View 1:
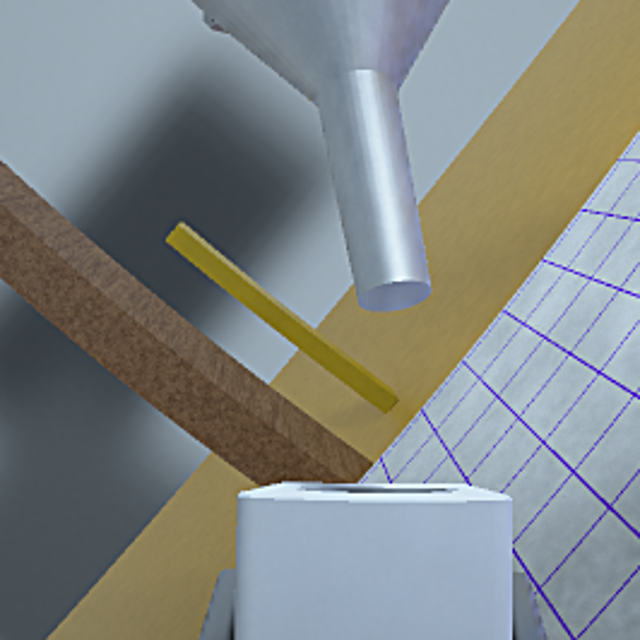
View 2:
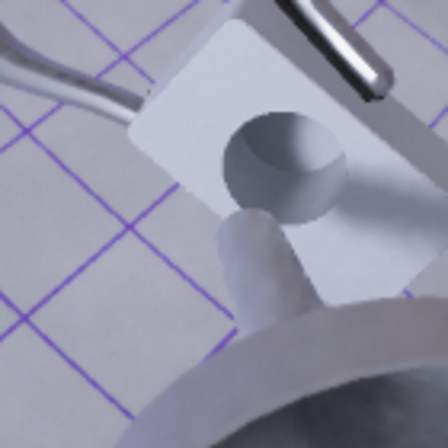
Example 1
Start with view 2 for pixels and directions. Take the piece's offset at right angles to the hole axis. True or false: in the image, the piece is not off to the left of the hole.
False
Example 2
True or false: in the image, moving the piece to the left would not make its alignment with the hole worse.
False
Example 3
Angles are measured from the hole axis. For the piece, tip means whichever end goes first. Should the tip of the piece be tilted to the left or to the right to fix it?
The tip should be tilted to the right.
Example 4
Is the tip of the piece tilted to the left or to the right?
The tip is tilted to the left.
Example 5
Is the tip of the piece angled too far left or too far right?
Too far left
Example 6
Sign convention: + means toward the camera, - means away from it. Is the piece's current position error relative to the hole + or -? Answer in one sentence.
The error is -.
